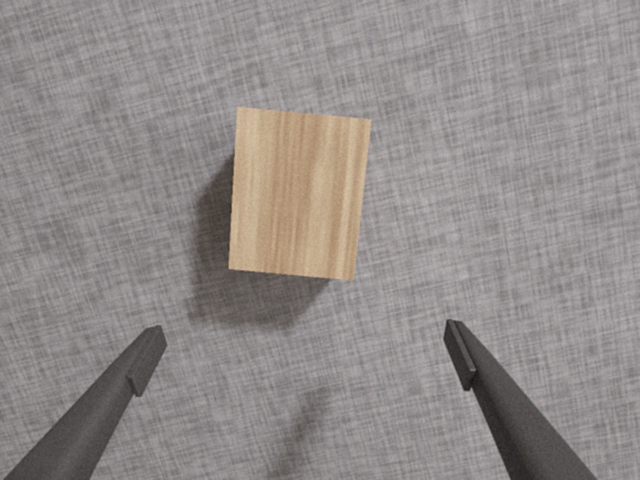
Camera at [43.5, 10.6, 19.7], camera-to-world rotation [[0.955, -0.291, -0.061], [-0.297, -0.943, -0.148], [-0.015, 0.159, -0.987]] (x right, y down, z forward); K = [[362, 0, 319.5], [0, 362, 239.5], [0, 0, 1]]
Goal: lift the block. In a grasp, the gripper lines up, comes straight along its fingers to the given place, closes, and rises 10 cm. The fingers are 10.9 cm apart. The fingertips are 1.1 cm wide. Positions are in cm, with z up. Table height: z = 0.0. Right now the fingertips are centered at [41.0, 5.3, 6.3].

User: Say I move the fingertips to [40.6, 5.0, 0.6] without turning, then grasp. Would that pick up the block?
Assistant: No
